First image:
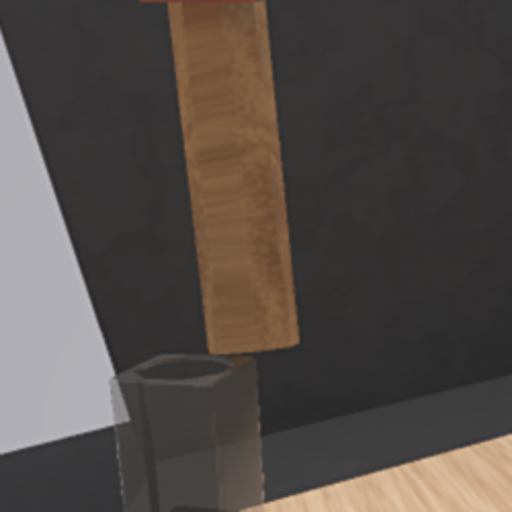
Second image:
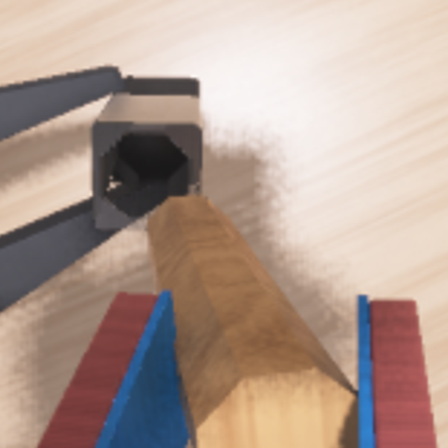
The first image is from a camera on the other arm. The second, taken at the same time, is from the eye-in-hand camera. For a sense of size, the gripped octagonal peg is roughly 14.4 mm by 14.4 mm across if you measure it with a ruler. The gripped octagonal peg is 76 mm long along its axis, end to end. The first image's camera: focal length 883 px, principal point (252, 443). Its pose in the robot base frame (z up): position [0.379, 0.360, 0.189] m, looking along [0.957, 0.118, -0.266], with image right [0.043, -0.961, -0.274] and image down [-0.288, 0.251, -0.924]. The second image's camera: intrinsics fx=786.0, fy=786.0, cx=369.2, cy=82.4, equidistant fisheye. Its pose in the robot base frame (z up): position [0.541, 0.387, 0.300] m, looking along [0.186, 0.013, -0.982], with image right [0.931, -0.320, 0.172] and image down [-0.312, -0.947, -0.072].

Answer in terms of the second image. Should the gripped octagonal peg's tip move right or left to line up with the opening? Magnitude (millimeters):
Left, 8 mm
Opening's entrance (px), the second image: (146, 177)
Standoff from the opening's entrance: 2 mm
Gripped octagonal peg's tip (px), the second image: (188, 236)

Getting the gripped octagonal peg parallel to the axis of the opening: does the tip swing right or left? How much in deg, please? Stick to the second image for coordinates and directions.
Right, 5°
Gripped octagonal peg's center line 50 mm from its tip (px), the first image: (220, 38)

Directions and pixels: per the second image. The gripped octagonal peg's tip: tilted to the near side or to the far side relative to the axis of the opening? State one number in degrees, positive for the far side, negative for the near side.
6

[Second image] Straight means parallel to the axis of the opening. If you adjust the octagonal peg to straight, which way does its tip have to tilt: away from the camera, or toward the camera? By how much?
Toward the camera, 6 degrees
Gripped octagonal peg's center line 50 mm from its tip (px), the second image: (234, 341)
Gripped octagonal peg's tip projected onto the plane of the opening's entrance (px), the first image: (254, 359)
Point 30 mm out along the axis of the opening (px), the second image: (132, 235)
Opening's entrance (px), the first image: (184, 367)
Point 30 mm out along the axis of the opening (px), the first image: (168, 182)

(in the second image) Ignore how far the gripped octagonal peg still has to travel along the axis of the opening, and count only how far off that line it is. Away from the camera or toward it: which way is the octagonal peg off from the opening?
away

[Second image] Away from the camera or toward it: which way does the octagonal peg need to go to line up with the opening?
toward
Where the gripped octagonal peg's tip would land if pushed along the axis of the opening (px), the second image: (188, 232)
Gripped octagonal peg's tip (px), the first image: (254, 348)
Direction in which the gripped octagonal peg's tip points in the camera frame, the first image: [0.11, 0.98, 0.18]

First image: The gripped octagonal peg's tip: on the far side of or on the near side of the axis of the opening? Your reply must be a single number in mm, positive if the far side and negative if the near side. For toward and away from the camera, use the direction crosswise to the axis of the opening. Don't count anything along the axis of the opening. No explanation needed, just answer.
3

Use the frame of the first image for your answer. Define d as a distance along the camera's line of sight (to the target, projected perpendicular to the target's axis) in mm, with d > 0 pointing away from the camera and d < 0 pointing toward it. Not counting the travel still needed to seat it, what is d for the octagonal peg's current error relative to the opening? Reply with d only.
3
